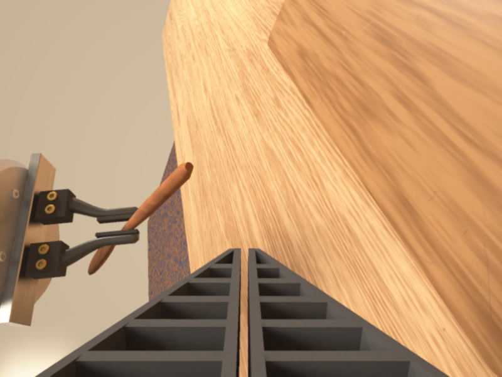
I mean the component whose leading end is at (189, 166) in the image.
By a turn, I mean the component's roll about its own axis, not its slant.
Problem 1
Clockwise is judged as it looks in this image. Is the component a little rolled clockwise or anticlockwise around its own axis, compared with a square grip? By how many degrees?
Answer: 20 degrees clockwise
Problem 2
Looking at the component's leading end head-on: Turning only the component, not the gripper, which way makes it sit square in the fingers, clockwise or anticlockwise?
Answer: Anticlockwise
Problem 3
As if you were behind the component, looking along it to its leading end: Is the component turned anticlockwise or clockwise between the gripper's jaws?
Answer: Anticlockwise
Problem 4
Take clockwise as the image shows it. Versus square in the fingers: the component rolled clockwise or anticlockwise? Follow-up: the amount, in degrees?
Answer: 20 degrees clockwise
